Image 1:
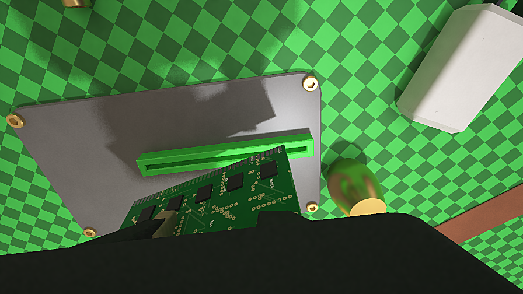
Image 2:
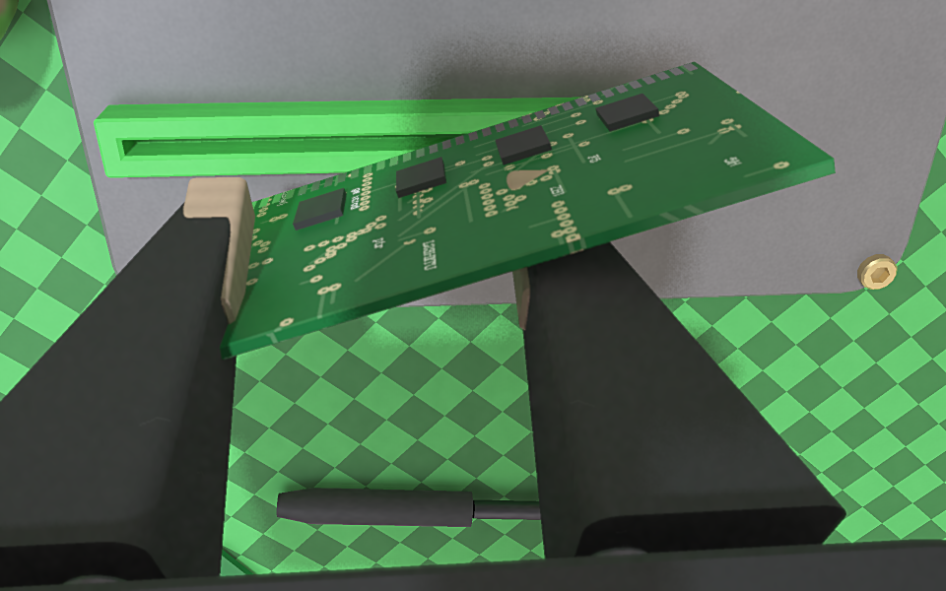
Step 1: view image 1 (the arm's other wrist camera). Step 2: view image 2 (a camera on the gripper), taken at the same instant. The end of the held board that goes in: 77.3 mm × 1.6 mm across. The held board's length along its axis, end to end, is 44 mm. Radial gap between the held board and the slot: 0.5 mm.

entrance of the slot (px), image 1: (225, 158)
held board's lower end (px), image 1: (205, 175)
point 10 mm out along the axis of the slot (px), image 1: (223, 170)
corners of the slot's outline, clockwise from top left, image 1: (146, 166), (305, 146), (305, 151), (148, 170)
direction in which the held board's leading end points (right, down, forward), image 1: [-0.04, -0.54, 0.84]
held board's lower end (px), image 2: (438, 147)
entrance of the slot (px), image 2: (378, 144)
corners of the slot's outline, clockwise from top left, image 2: (125, 141), (622, 132), (620, 147), (129, 157)
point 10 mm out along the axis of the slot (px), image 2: (377, 169)
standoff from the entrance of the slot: 8.4 mm
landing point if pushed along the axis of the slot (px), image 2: (436, 128)
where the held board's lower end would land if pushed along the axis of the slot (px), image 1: (208, 165)

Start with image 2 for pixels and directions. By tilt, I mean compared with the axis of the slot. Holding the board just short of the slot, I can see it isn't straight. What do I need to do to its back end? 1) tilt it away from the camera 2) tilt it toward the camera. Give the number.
1

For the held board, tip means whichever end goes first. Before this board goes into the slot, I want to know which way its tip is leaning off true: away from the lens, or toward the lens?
Away from the lens

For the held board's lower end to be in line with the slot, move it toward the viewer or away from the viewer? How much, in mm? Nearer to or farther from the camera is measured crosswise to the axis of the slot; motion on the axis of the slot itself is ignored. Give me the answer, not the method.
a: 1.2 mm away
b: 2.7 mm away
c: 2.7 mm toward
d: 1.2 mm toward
b

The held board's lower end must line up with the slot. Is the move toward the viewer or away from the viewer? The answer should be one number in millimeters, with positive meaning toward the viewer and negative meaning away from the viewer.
-2.7

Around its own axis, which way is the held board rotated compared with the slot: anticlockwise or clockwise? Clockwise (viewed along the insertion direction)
anticlockwise

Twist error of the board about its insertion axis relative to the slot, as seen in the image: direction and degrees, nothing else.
counterclockwise 16.9°

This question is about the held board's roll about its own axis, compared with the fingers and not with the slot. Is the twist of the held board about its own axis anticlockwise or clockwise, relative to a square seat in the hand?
anticlockwise
